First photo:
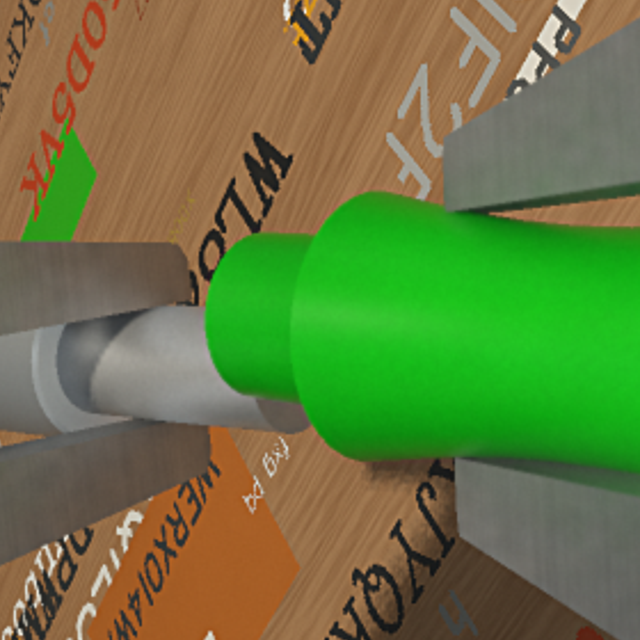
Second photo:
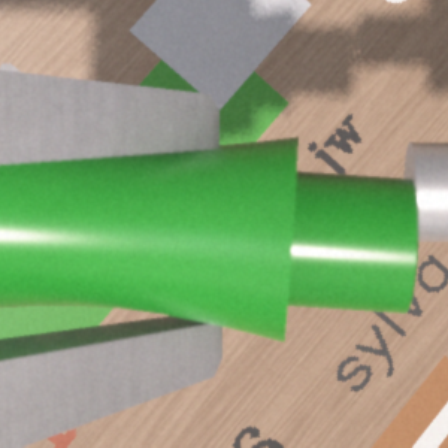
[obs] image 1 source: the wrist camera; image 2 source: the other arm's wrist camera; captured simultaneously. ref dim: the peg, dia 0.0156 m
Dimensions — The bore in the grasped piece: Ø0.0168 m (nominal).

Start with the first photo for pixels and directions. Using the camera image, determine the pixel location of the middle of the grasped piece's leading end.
(260, 314)
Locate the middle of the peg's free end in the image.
(293, 370)
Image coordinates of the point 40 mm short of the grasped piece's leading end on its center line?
(554, 341)
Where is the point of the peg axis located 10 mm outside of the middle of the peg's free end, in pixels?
(357, 374)
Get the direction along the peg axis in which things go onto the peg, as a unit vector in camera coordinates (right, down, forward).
[-0.69, 0.06, 0.72]
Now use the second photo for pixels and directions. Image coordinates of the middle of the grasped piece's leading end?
(409, 245)
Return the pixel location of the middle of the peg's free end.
(409, 191)
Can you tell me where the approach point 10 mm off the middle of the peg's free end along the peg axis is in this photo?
(345, 190)
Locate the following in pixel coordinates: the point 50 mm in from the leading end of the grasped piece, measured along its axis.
(75, 223)
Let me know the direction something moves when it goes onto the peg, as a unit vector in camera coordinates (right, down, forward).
[1.00, 0.02, 0.02]
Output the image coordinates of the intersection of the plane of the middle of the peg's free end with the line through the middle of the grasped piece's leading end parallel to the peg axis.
(413, 245)
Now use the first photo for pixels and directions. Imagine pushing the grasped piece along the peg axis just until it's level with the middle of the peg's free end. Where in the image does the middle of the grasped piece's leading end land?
(256, 314)
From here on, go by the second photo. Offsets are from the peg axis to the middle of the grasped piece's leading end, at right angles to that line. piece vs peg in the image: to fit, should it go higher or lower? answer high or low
high
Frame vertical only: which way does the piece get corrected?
Toward the top
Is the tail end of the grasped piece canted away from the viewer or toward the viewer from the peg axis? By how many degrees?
Toward, 1 degree
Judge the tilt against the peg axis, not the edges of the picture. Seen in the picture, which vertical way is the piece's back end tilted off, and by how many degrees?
Up, 3°
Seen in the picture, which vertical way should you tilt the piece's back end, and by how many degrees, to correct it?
Down, 3°
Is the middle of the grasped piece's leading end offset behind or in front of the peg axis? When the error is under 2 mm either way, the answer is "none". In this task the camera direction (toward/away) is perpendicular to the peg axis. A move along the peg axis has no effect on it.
In front
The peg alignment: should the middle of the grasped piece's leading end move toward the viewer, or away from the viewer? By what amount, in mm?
Away, 5.5 mm
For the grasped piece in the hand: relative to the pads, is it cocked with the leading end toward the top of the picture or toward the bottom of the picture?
Down
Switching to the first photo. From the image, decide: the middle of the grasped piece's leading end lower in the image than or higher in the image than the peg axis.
Higher
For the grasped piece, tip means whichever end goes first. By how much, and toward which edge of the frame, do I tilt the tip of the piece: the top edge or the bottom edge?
3° toward the bottom edge
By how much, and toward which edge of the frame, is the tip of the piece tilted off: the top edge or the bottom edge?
3° toward the top edge
